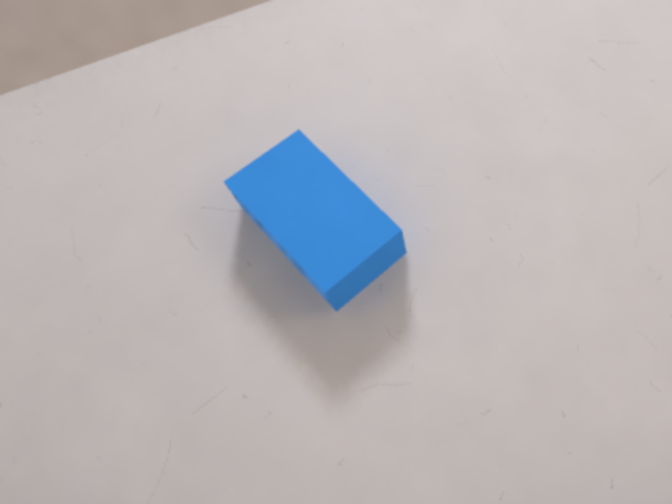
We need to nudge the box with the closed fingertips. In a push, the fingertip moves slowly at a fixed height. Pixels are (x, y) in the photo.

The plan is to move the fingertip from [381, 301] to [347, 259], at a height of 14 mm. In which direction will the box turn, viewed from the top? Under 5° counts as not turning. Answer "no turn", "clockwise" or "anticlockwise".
no turn

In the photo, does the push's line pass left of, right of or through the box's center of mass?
Through it

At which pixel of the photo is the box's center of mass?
[317, 218]

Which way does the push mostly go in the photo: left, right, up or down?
up
